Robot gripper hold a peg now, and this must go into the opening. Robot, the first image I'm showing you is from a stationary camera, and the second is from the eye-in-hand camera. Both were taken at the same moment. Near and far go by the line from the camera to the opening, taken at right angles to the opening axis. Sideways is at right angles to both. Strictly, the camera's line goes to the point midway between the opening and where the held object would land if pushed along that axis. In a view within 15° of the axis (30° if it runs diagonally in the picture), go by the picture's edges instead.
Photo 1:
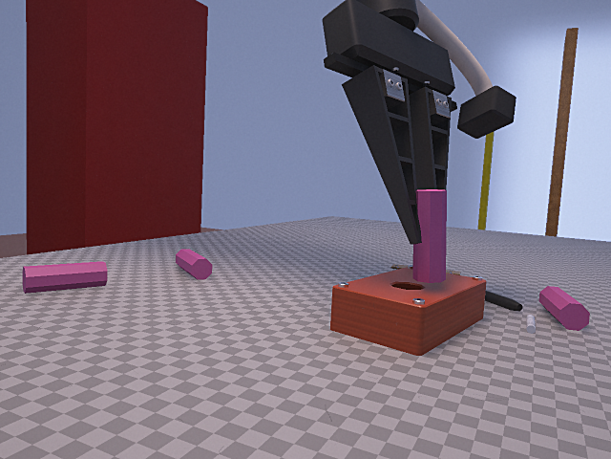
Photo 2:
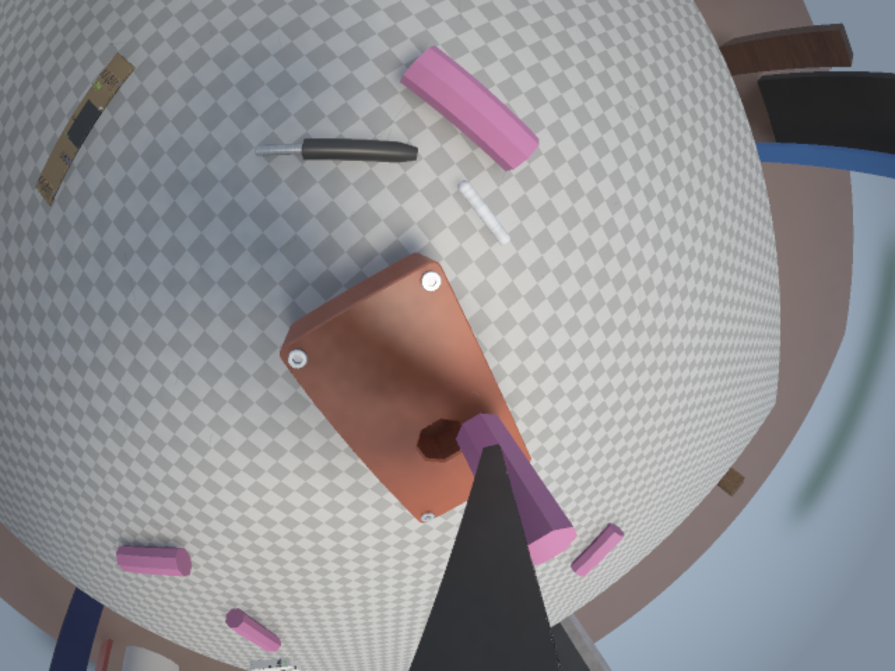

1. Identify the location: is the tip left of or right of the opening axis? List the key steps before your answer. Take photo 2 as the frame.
Tip at (480, 433), opening at (442, 441)
Gap along the axis ≈ 6.8 mm
Pushed straight in, it lands at (474, 423)
Its miss has a component of 35.9 px right
Scale that way ≈ 2.53 px/mm
Offset = 35.9 / 2.53 = 14.2 mm
Answer: Right
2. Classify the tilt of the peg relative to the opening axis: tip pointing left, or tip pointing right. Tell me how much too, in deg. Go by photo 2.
2° right
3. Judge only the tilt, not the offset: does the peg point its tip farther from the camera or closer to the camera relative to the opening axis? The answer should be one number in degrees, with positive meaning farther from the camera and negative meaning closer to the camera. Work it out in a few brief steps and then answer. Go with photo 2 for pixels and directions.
If it were straight, the peg would be seen about 42° from end-on
It's seen about 46° from end-on
Its back end leans 46 - 42 = 4° farther from the camera, so its tip points closer to the camera
Answer: -4
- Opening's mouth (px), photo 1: (407, 285)
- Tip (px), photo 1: (429, 279)
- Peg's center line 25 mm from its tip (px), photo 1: (429, 238)
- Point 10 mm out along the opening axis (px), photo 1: (408, 270)
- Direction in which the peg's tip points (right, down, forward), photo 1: [0.02, 0.99, 0.12]
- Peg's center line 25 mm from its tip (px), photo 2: (506, 478)
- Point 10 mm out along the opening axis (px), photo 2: (450, 456)
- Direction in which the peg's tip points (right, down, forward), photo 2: [-0.28, -0.40, 0.87]
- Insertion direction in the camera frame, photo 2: [-0.29, -0.32, 0.90]
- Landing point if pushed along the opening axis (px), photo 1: (428, 289)
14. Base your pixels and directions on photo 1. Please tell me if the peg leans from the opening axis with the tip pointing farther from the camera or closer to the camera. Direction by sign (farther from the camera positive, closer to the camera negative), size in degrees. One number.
+3
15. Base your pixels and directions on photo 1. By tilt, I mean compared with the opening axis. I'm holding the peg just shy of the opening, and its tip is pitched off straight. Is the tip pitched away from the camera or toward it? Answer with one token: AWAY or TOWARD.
AWAY
